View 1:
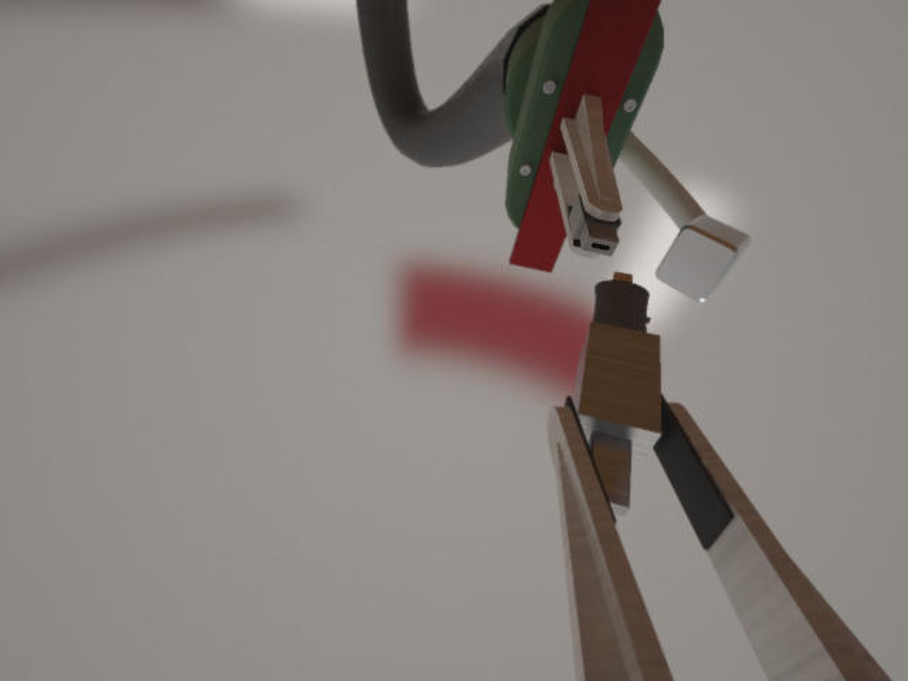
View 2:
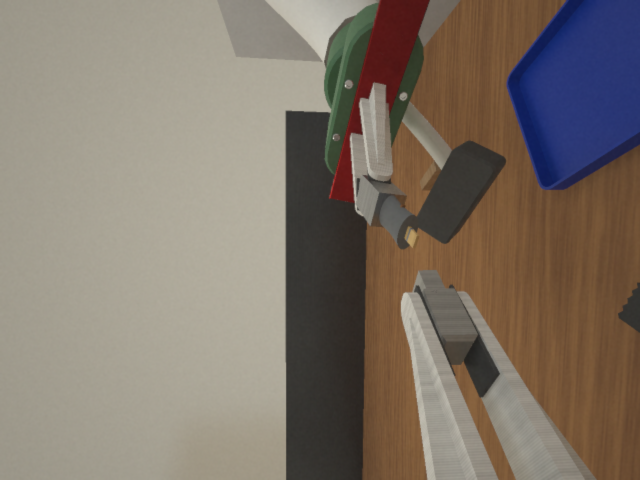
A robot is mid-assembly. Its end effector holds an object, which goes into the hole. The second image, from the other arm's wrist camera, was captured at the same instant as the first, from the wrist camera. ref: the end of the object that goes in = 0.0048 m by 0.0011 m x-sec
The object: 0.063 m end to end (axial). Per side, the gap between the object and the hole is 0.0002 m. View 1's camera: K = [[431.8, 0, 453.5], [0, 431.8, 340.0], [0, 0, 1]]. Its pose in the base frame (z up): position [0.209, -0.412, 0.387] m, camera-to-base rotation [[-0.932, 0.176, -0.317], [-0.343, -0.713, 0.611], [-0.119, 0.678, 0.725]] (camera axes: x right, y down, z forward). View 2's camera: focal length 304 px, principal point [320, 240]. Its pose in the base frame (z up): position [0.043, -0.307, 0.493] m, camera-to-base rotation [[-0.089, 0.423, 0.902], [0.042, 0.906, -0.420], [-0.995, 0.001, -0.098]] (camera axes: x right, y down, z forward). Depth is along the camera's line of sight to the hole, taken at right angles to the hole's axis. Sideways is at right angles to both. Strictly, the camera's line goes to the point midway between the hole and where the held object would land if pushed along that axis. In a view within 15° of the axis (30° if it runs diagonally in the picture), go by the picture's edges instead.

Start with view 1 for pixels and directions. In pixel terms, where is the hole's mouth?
[600, 246]

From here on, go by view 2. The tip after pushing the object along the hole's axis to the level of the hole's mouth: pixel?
[428, 270]

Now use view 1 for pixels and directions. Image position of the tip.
[623, 274]

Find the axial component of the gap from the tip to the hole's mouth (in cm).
1.32

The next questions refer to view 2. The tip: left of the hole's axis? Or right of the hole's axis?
Right

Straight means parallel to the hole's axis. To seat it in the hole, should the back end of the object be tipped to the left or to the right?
right

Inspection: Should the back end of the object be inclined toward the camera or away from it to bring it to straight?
The back end should be inclined 5° toward the camera.

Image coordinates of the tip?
[416, 242]

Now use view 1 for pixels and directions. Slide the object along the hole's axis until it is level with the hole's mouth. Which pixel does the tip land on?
[615, 247]

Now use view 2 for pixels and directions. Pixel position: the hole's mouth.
[423, 280]

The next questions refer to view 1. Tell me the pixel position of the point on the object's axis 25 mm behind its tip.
[617, 342]

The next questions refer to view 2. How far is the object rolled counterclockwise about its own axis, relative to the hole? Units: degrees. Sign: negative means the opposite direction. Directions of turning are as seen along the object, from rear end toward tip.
9

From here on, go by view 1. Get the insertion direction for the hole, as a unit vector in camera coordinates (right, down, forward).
[0.11, -0.68, 0.72]

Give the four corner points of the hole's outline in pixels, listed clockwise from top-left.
[593, 242], [610, 246], [608, 250], [591, 247]

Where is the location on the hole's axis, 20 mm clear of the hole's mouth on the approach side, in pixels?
[611, 288]

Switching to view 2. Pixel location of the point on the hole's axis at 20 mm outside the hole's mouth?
[406, 239]

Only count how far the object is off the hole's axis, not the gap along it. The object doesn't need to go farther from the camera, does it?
Yes, it does.

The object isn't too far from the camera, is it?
No, it isn't.
